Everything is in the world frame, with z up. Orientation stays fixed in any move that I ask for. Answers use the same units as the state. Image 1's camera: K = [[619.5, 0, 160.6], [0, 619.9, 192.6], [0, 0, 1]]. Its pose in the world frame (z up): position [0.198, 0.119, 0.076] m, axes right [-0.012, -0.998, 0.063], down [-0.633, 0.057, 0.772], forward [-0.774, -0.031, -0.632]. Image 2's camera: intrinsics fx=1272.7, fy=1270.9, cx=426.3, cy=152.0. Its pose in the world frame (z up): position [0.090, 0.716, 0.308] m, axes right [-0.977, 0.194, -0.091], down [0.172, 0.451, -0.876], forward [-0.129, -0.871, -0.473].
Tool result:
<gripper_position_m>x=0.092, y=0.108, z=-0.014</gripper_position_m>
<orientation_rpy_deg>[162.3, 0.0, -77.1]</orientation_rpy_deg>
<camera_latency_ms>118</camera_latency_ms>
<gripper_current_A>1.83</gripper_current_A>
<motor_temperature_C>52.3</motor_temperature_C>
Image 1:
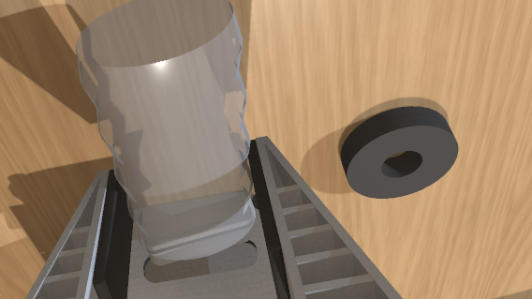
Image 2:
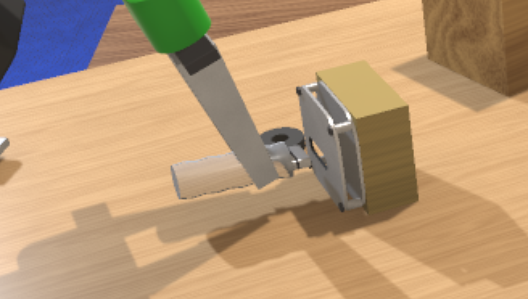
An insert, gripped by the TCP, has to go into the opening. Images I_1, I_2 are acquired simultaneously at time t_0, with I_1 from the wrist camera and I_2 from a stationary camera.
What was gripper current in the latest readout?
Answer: 1.83 A
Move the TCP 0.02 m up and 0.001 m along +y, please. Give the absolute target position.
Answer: x=0.092, y=0.109, z=0.006
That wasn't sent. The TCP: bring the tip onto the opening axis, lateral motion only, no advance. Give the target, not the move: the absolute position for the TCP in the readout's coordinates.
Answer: x=0.092, y=0.110, z=-0.014
